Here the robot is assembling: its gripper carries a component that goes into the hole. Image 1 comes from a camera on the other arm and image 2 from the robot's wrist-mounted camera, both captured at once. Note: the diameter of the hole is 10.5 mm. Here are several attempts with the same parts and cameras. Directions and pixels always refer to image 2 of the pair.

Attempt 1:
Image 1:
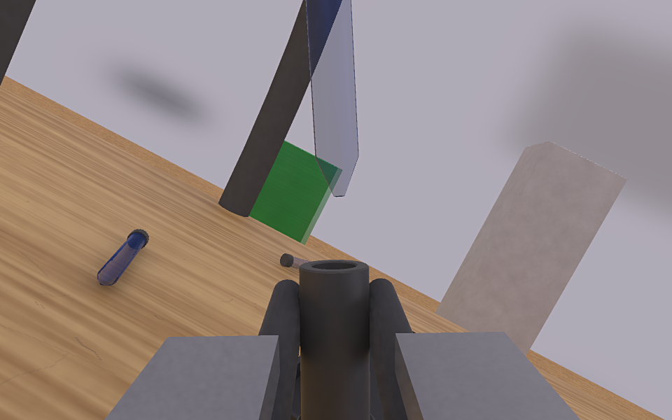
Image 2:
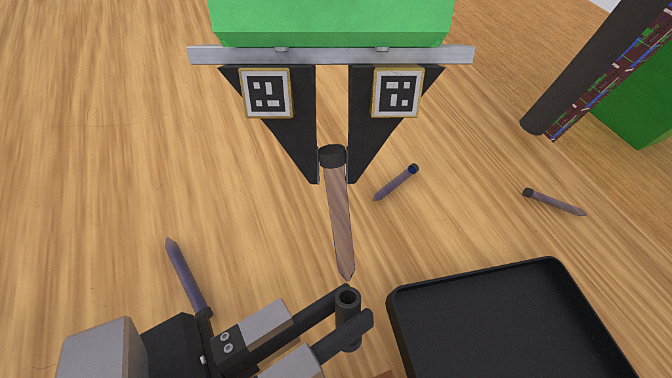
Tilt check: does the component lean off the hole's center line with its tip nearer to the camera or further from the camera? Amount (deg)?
0°
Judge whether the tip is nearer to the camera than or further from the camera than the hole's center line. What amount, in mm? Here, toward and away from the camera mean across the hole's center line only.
nearer, 1.6 mm
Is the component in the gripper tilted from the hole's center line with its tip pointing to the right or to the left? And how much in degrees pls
right, 5°
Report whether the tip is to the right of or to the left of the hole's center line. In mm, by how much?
right, 0.1 mm
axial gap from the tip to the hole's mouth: 16.1 mm

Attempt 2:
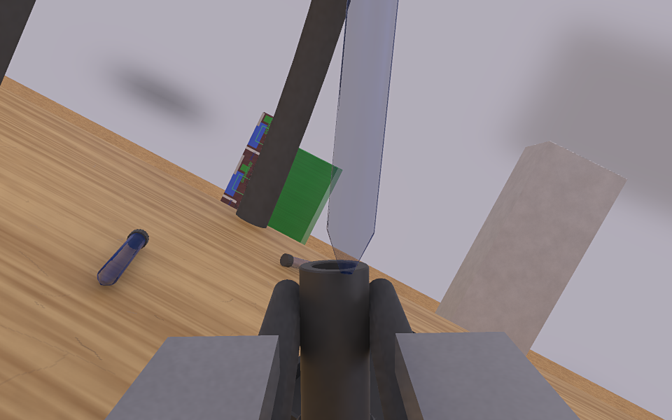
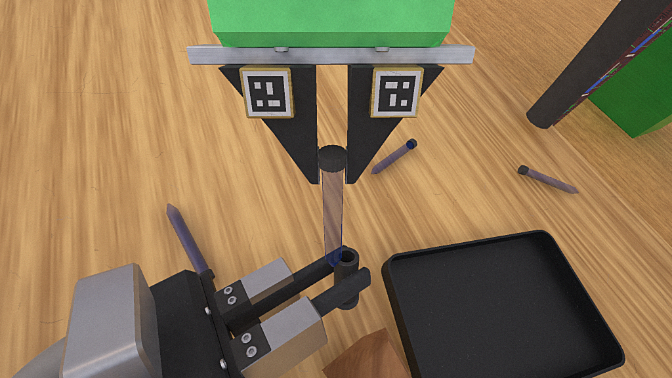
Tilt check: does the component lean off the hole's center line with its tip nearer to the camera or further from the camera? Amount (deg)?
further, 7°
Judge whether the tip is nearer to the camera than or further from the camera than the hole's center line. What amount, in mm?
nearer, 8.3 mm
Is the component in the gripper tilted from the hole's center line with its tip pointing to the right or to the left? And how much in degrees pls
0°
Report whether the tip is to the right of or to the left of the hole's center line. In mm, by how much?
left, 8.1 mm
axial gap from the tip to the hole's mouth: 0.3 mm

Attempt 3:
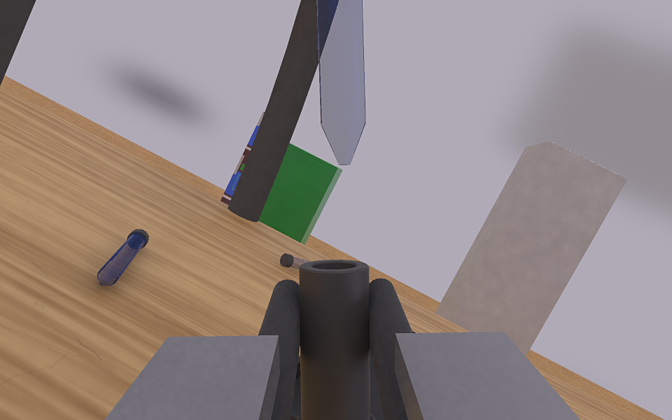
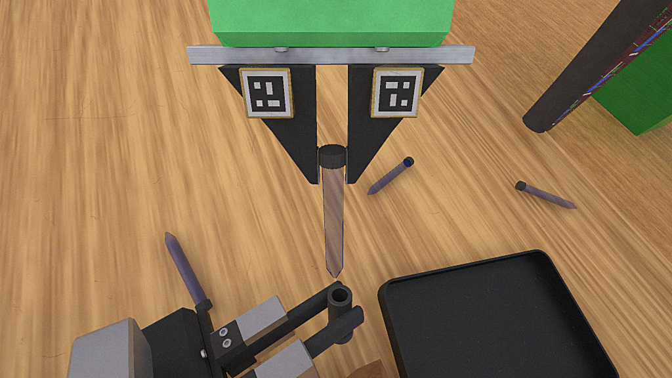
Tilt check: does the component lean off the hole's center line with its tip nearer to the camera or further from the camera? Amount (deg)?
nearer, 1°
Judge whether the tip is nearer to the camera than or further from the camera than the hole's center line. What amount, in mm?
nearer, 4.7 mm
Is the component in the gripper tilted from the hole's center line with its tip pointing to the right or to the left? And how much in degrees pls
0°
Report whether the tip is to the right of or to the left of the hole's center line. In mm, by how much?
left, 2.9 mm
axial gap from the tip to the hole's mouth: 23.0 mm

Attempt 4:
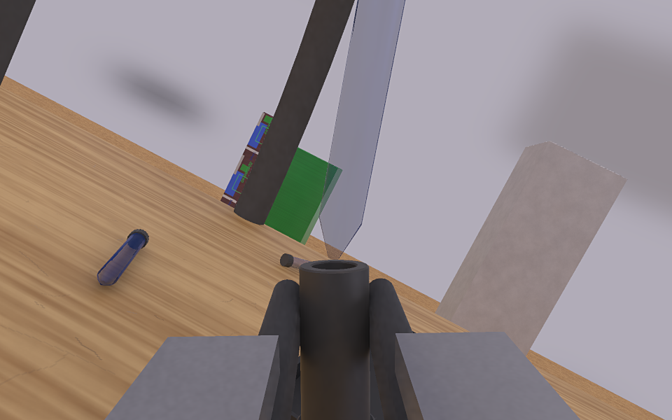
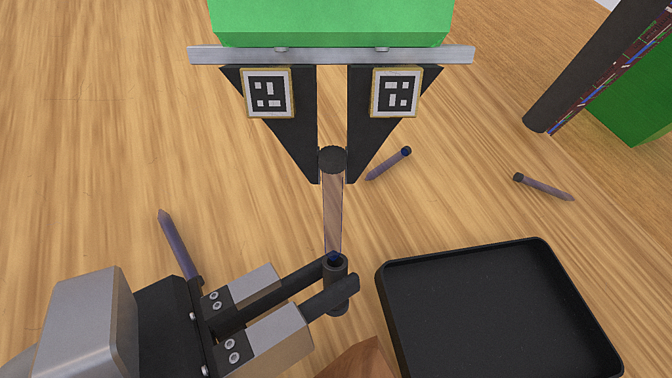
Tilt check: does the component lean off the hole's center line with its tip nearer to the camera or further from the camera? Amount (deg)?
further, 13°
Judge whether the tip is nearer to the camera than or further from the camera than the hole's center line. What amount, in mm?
nearer, 0.7 mm
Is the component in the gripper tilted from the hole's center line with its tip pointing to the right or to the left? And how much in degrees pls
0°
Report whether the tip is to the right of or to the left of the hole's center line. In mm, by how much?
left, 1.4 mm
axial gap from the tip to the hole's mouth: 1.9 mm

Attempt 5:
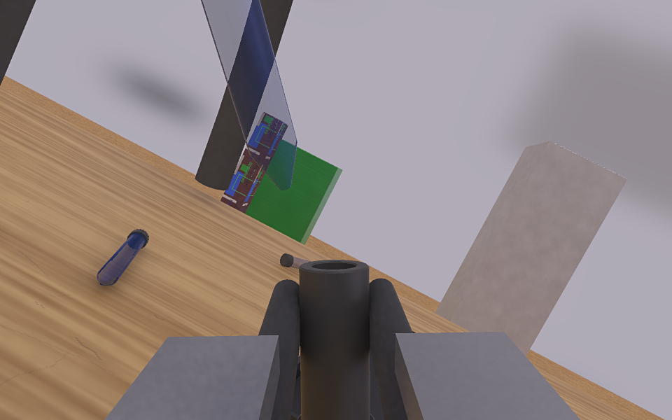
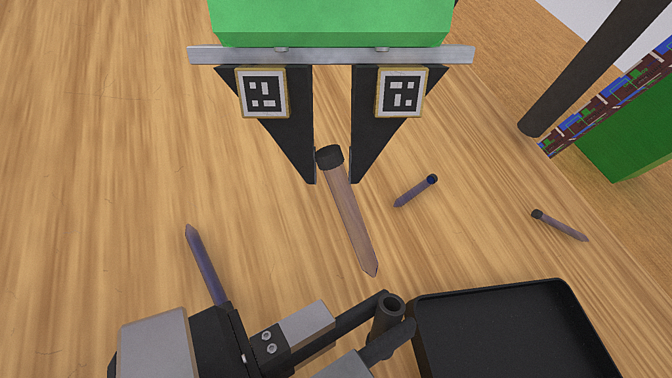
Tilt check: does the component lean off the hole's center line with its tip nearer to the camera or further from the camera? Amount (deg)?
further, 9°
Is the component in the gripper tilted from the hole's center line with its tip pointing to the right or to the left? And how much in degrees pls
right, 23°
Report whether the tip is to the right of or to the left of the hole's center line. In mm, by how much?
left, 14.1 mm
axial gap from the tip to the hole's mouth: 18.1 mm
